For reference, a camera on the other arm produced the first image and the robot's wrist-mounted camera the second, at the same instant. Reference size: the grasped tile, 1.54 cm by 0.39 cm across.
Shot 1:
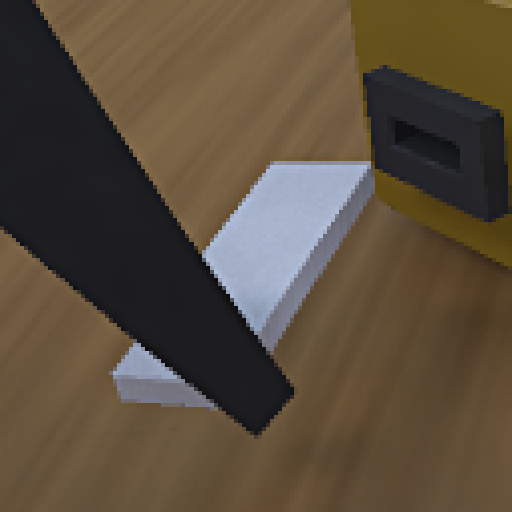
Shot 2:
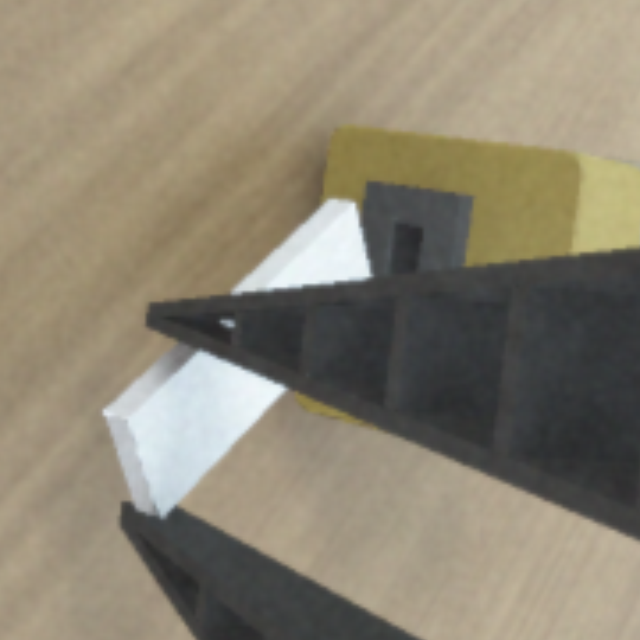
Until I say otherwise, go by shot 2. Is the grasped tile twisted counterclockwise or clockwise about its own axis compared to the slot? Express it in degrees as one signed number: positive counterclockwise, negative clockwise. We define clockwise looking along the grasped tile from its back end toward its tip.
1
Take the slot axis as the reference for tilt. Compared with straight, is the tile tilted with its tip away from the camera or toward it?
It's tilted with its tip toward the camera.
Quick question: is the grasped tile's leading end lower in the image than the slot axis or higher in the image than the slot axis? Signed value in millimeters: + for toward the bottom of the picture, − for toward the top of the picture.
-4
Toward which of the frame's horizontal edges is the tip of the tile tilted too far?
Toward the top edge
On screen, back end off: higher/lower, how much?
Lower, 34°
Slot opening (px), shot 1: [423, 146]
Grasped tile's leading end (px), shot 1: [324, 174]
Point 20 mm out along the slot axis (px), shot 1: [311, 196]
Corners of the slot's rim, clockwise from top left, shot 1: [388, 118], [455, 147], [459, 175], [392, 145]
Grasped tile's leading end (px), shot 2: [353, 246]
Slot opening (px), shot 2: [399, 277]
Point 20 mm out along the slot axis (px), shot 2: [330, 274]
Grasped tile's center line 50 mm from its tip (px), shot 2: [134, 464]
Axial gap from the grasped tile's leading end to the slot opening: 15 mm
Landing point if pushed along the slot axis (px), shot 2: [403, 249]
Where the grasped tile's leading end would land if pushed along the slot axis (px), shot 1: [405, 138]
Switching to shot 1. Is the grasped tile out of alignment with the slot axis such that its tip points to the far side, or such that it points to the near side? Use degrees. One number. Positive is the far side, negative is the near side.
30
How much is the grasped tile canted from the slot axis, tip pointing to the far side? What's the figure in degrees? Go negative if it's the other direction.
30
